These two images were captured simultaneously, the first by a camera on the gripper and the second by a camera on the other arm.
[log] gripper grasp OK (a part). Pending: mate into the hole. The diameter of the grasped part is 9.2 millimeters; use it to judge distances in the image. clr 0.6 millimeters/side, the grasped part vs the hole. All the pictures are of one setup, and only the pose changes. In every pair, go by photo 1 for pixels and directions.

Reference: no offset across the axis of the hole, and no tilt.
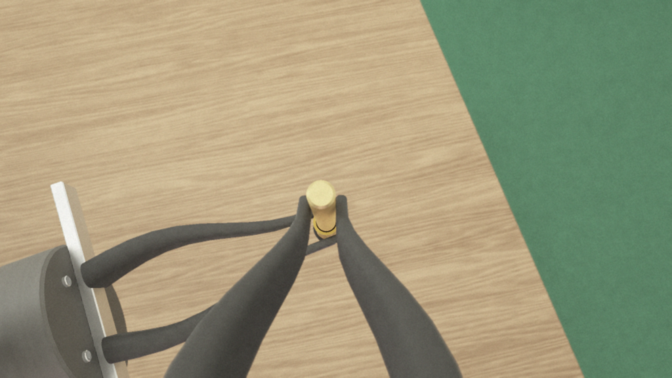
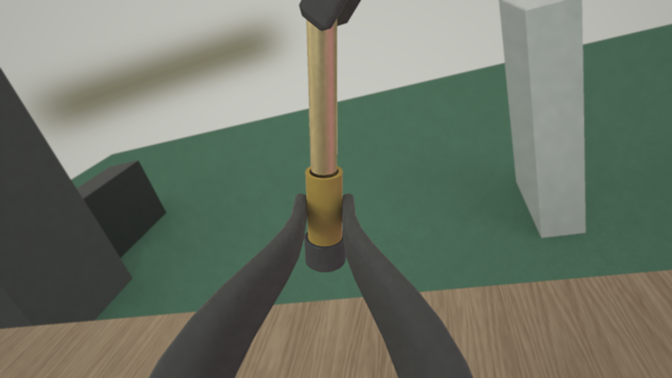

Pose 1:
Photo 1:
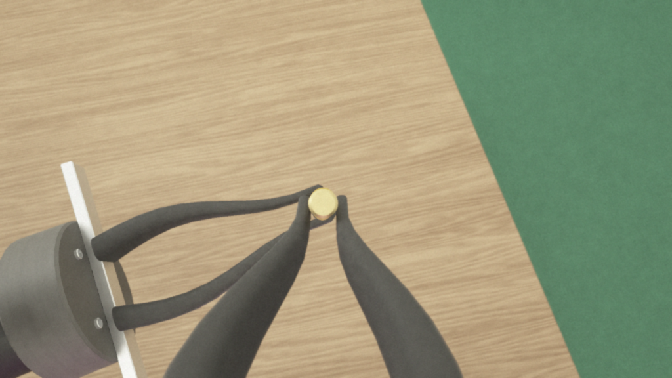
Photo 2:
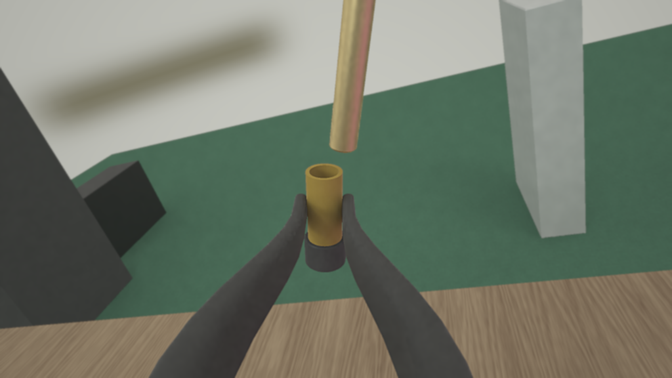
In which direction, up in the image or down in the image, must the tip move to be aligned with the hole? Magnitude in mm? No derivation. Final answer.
Up, 7 mm
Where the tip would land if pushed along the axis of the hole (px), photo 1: [322, 213]

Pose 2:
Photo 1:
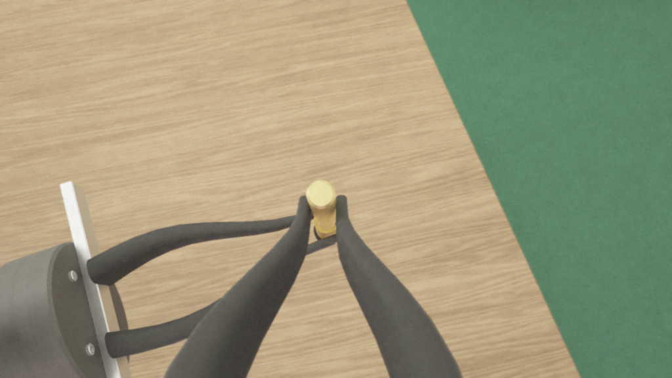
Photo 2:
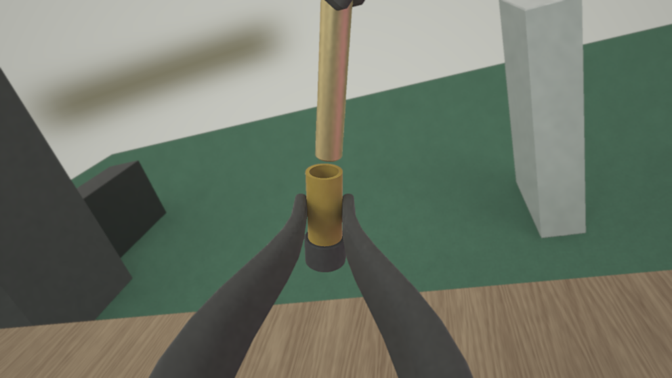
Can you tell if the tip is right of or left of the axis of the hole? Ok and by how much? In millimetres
0 mm
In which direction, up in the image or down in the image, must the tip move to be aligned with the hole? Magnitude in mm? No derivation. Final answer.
Up, 2 mm
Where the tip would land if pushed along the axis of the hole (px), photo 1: [326, 223]

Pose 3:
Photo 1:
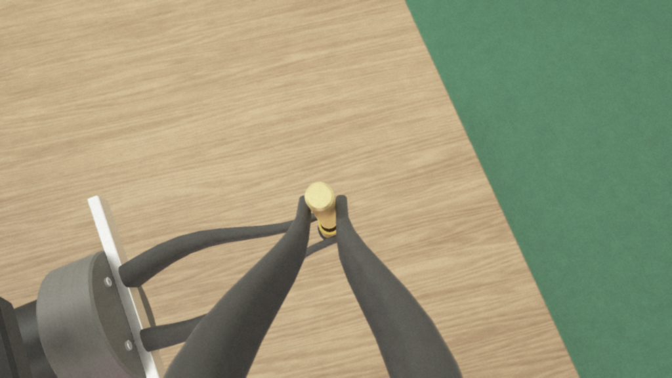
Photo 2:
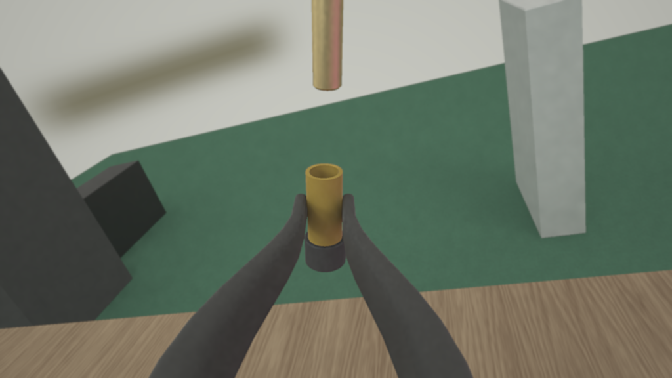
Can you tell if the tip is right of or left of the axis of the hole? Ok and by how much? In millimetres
0 mm
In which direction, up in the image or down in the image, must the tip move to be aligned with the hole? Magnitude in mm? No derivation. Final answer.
Up, 2 mm
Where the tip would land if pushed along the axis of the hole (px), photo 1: [329, 225]

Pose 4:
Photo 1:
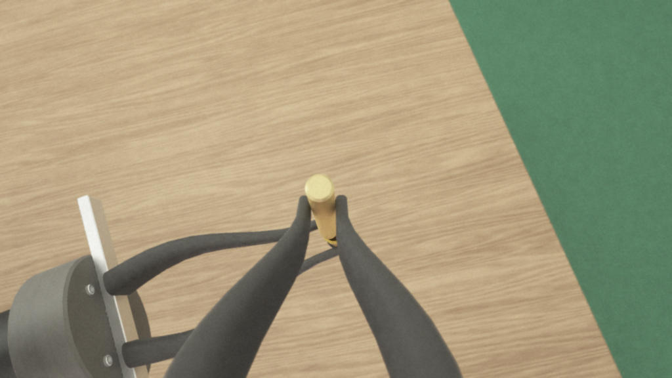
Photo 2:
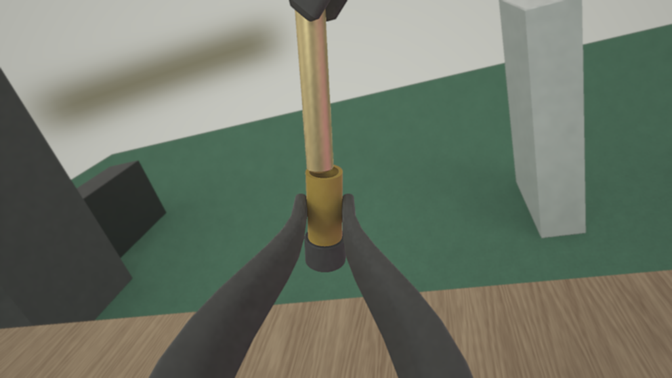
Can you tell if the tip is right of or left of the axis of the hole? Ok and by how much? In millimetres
Left, 3 mm
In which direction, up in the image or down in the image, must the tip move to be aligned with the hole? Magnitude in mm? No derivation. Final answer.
0 mm
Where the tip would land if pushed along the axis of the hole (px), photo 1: [329, 230]
